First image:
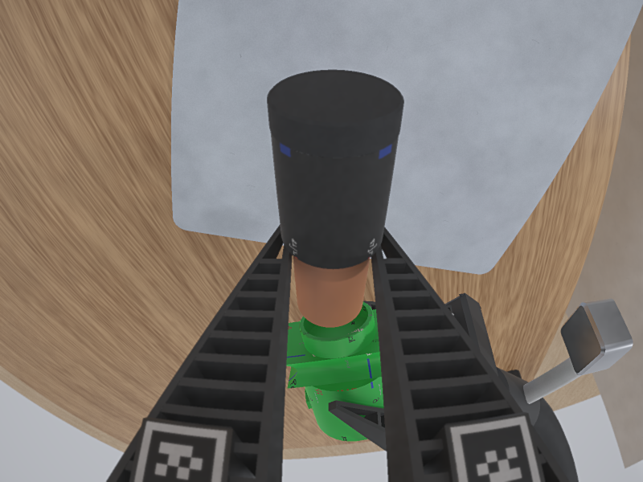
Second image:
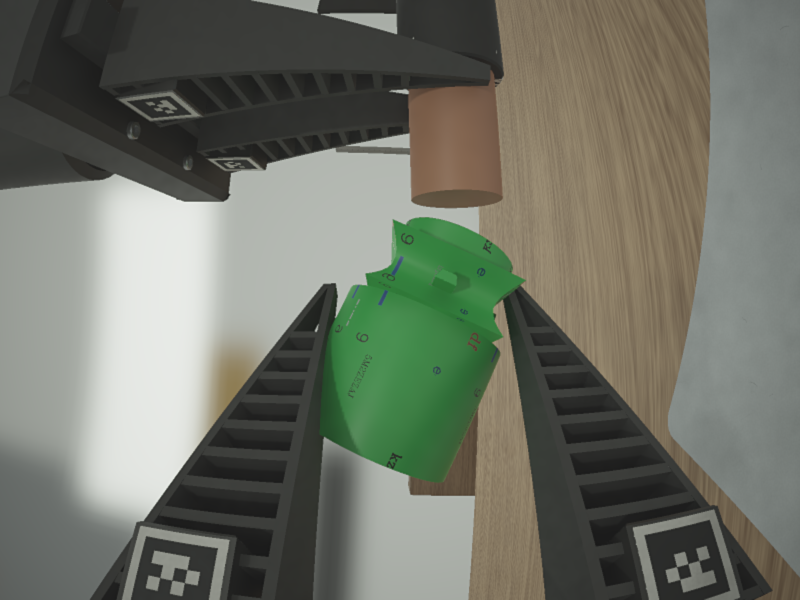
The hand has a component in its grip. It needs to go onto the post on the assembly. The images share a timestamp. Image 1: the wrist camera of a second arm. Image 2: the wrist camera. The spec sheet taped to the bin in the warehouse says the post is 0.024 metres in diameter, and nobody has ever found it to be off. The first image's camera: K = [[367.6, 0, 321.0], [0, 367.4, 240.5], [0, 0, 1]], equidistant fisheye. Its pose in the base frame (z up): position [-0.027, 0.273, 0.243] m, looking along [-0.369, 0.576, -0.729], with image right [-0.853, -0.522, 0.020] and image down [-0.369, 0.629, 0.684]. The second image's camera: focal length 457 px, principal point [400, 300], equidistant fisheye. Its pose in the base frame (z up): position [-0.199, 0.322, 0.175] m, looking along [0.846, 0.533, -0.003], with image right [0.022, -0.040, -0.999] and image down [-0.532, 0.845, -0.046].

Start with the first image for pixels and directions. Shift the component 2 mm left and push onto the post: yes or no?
No. Tilt the component's tail end 13 degrees left and 26 degrees away from the camera, pivoting on its leading end. Then make that move, and slide it straight on.

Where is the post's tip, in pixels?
[329, 298]

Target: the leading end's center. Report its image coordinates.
[335, 317]

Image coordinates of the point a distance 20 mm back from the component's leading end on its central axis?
[344, 356]

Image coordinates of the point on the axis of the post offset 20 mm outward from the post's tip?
[329, 326]

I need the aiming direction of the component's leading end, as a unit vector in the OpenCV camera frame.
[-0.21, -0.92, -0.34]

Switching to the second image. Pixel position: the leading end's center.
[458, 248]

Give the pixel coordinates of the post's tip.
[456, 199]

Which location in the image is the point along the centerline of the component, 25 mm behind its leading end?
[418, 338]

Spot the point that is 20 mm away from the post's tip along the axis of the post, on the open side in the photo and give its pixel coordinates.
[459, 276]

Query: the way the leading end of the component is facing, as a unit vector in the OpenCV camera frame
[0.42, -0.89, 0.19]

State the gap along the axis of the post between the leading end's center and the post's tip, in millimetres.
13

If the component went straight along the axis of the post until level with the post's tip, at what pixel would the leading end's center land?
[457, 197]

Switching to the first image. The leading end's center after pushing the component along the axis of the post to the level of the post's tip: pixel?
[336, 299]
